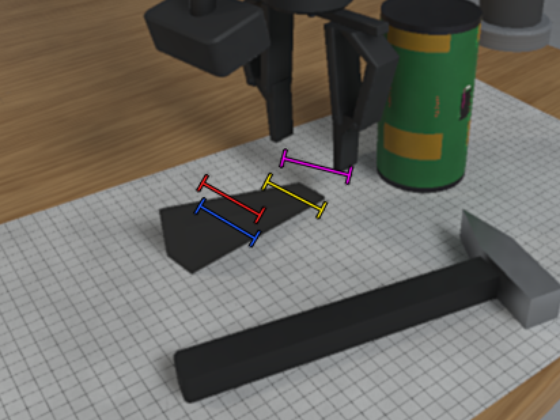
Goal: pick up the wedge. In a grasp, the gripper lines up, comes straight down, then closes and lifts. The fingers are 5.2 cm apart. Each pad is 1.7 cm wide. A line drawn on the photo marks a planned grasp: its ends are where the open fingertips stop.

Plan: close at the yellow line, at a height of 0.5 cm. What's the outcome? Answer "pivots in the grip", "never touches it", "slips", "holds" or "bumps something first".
holds
